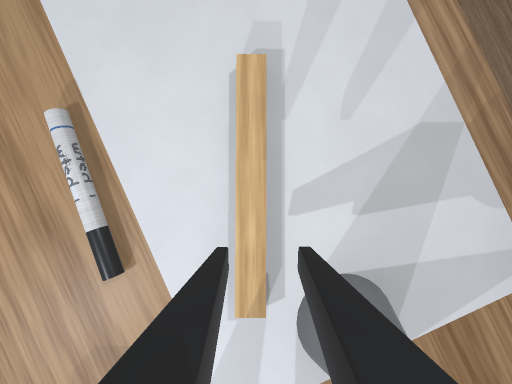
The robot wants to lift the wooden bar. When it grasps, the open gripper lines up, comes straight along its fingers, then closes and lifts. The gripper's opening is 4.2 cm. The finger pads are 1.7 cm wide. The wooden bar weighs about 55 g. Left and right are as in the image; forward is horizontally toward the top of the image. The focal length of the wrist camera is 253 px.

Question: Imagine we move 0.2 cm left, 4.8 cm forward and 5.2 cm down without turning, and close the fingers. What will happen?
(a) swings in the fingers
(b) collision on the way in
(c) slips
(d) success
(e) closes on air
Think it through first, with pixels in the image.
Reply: Open fingertips: (232, 184) and (283, 184)
Their height above the table: 0.7 cm
Way in: clear.
The fingers overlap it by 1.5 cm from their tips.
Width at the pads: 2.3 cm
Once gripped, the pads press on it head-on.
Weight: about 55 g
Center of mass: (251, 184)
The pads can hold that.
Answer: d

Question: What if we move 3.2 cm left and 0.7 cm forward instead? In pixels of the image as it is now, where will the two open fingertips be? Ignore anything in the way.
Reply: (175, 247) and (245, 246)

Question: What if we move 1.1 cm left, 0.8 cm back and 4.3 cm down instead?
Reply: (219, 256) and (273, 255)

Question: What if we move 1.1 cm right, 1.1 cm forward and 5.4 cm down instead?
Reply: (249, 229) and (300, 228)

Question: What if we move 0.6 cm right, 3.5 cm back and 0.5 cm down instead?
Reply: (239, 313) and (306, 313)

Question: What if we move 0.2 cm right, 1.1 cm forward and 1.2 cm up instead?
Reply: (230, 243) and (305, 242)

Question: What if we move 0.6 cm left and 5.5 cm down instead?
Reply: (227, 242) and (278, 242)

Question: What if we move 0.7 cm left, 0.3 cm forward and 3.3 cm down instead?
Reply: (223, 243) and (280, 243)
